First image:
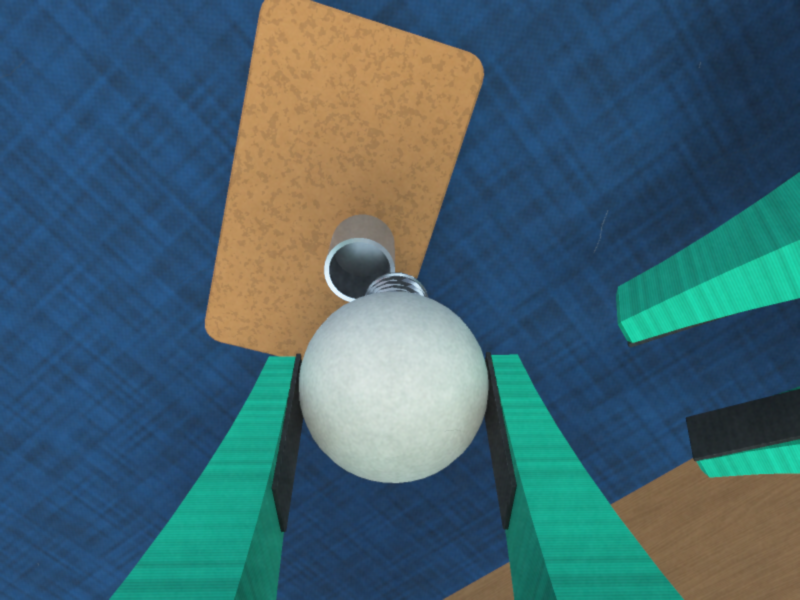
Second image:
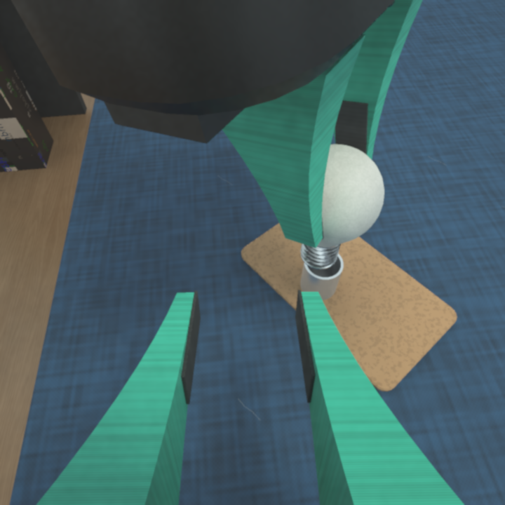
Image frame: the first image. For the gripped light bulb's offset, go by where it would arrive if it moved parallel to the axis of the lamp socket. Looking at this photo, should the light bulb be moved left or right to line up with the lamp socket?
It should be moved left.
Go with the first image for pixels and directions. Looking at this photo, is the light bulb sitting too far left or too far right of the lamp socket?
It's sitting too far right.
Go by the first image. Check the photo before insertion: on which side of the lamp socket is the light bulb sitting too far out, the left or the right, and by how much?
The right, 10.3 mm
